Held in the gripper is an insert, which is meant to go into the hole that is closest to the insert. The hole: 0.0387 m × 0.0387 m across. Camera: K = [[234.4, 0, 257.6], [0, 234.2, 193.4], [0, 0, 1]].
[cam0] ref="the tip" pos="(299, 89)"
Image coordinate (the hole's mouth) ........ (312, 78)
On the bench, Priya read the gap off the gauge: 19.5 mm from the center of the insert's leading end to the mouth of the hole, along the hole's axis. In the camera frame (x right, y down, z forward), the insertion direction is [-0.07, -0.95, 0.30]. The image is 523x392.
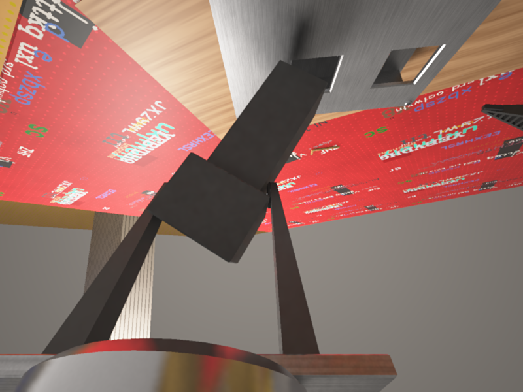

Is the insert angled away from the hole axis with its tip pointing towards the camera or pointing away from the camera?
Away
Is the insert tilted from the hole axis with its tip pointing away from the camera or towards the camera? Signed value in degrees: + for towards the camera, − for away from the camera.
-12.3
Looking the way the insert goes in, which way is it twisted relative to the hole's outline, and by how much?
Clockwise, 3.8°
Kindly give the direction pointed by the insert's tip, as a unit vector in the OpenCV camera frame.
[0.51, -0.82, 0.26]
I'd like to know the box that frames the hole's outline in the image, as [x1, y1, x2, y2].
[288, 56, 341, 95]
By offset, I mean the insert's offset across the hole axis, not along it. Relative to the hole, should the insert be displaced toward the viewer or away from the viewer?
Away from the viewer
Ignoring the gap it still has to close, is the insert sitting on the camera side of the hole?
Yes
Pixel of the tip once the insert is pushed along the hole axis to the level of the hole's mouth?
(296, 70)
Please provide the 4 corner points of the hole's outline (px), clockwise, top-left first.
(291, 61), (341, 56), (329, 91), (288, 95)
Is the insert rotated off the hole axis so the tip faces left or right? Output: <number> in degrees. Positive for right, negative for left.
33.1
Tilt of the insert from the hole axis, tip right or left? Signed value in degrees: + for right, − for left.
33.1
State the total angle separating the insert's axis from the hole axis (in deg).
35.1
